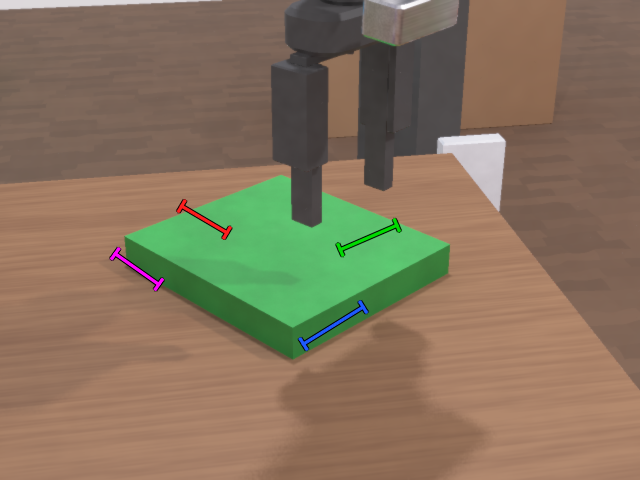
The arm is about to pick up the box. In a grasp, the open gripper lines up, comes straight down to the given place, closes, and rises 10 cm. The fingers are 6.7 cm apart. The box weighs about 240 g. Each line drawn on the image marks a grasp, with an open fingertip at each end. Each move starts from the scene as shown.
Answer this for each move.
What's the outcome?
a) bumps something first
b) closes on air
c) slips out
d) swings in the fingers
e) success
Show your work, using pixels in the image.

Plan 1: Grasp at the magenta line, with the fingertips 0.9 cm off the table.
Open fingertips: (115, 253) and (158, 284)
Way in: clear.
The fingers overlap it by 1.8 cm from their tips.
They meet a corner or a slope.
That's too steep for friction to hold.
Answer: c

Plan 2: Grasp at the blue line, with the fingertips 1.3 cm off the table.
Open fingertips: (303, 344) and (363, 307)
Way in: a finger hits the box at (371, 286).
Answer: a
